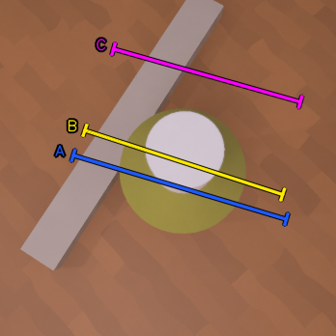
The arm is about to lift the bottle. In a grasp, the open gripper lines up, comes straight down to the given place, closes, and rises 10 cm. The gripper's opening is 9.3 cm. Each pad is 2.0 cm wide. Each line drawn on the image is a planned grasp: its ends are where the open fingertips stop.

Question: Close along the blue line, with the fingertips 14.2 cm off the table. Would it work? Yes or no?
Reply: Yes
